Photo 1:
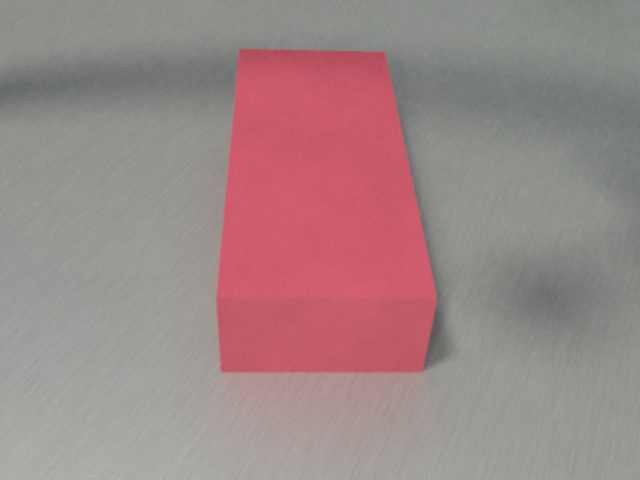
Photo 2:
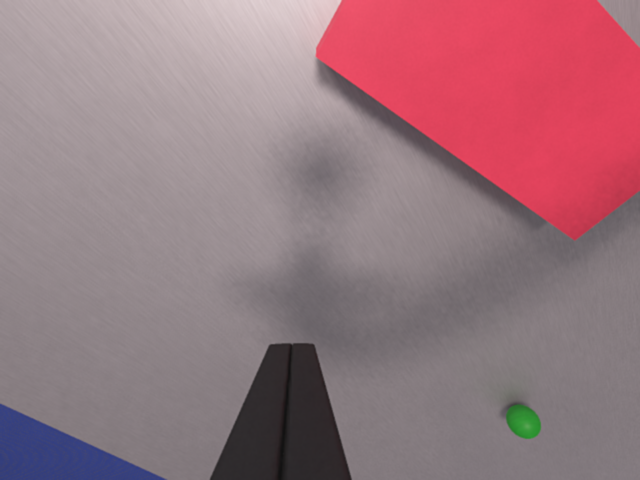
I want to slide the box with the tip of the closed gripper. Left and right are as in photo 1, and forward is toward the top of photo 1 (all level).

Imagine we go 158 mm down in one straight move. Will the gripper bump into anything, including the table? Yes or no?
No
